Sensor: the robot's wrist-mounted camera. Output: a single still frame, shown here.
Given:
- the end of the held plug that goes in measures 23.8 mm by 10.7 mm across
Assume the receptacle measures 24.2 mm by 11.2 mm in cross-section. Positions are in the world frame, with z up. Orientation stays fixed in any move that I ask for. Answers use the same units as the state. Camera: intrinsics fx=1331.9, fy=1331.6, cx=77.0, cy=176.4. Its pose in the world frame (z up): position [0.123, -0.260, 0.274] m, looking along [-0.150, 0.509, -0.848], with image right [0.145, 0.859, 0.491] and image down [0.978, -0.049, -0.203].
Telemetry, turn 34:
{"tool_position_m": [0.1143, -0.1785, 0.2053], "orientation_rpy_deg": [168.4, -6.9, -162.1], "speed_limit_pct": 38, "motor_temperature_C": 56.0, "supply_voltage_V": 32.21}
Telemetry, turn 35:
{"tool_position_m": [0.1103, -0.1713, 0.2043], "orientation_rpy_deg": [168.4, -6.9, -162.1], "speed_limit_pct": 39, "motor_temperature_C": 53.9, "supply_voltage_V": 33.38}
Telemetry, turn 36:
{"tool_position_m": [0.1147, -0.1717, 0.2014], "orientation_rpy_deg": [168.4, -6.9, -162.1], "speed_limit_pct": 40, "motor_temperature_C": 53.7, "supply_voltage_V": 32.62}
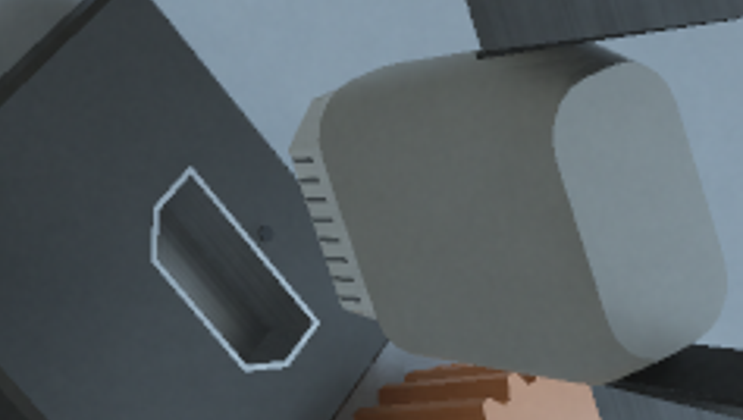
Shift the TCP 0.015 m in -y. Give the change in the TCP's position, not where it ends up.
[0.0000, -0.0150, 0.0000]
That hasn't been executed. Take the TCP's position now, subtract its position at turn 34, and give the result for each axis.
[0.0004, 0.0068, -0.0039]
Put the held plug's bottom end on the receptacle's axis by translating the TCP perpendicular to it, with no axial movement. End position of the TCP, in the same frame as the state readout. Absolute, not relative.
[0.1182, -0.1673, 0.2014]
